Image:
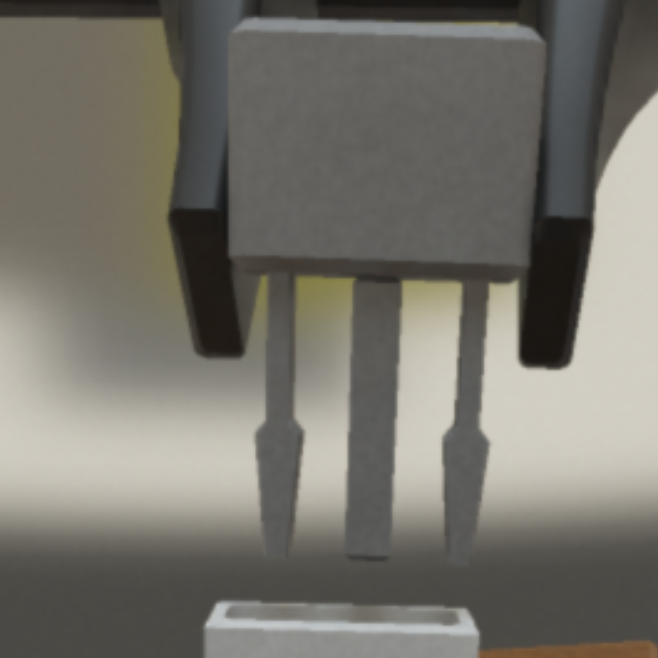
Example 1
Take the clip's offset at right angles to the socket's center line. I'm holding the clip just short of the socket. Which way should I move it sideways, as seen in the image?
Left.
